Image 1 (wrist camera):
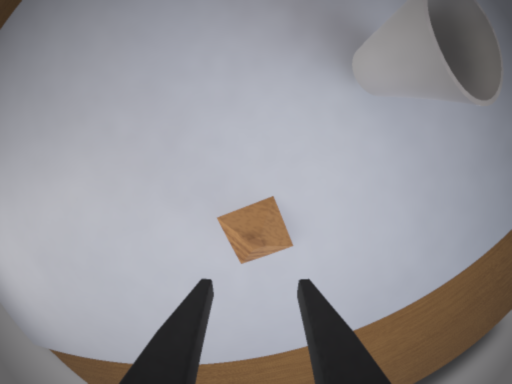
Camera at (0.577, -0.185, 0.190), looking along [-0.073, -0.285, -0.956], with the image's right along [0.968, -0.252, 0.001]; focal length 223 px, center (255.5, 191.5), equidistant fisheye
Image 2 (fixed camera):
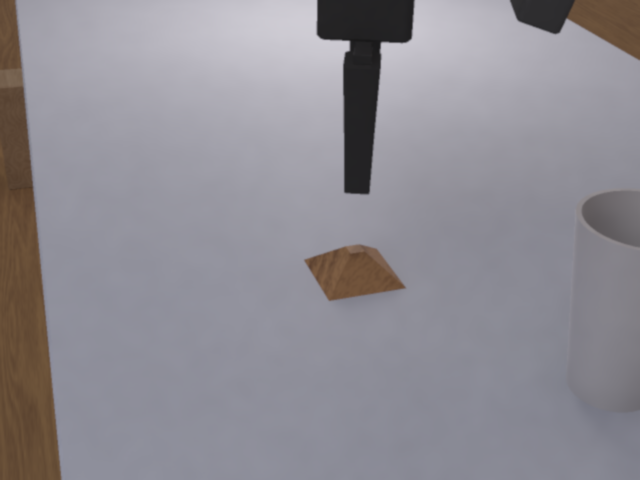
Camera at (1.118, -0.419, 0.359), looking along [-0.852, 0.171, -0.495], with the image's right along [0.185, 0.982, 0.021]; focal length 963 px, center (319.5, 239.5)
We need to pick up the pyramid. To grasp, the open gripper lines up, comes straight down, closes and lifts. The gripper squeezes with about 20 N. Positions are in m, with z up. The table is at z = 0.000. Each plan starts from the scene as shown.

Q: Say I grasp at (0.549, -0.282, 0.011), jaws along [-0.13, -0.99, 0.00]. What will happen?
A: It slips out of the fingers as they lift.

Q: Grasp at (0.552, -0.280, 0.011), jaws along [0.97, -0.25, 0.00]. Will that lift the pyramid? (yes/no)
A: no
